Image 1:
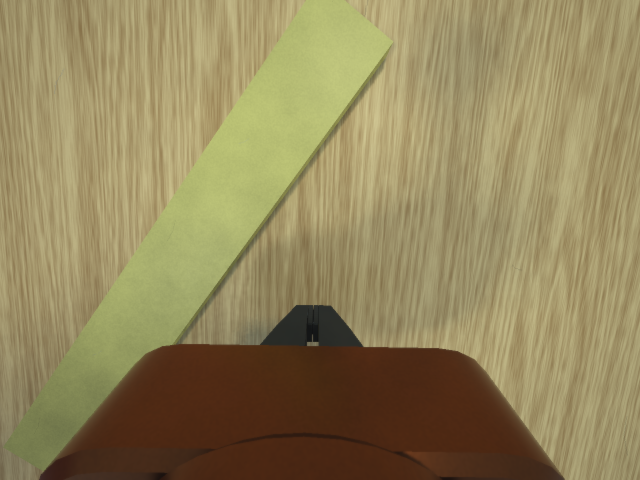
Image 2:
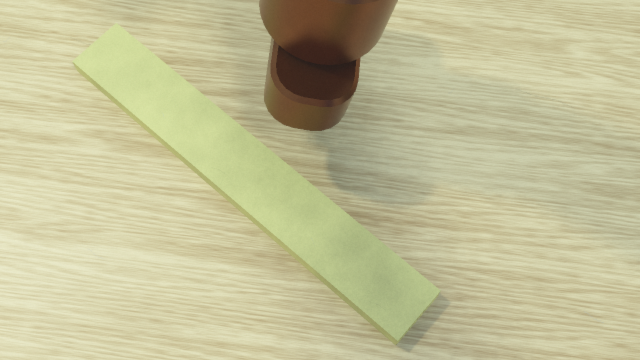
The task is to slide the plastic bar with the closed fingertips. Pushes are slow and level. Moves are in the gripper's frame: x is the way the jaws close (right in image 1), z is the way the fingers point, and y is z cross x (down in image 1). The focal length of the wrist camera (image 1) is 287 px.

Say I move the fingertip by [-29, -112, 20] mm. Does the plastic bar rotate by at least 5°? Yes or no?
Yes

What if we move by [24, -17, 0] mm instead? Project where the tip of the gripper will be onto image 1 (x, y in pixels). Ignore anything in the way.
[367, 280]

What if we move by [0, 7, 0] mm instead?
[313, 325]
